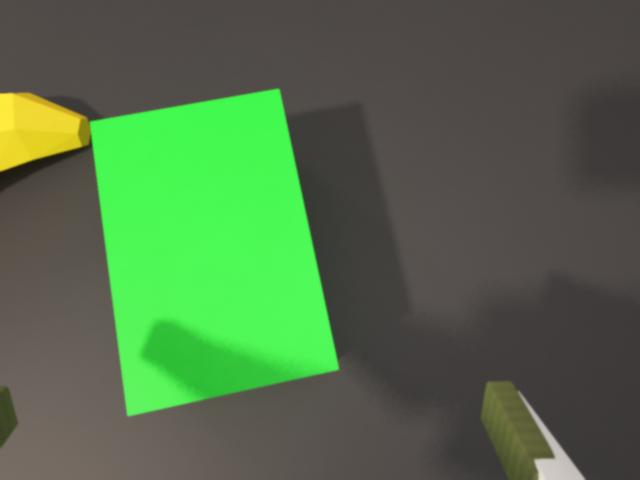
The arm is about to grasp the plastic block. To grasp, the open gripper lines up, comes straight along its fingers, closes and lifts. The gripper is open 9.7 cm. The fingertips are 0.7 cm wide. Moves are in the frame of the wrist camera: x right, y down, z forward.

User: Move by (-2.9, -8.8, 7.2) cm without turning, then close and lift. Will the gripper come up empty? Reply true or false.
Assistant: true

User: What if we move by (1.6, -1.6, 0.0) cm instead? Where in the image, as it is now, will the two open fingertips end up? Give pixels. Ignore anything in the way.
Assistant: (93, 328) and (559, 325)

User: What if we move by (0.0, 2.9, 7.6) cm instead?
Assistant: (142, 418) and (416, 415)
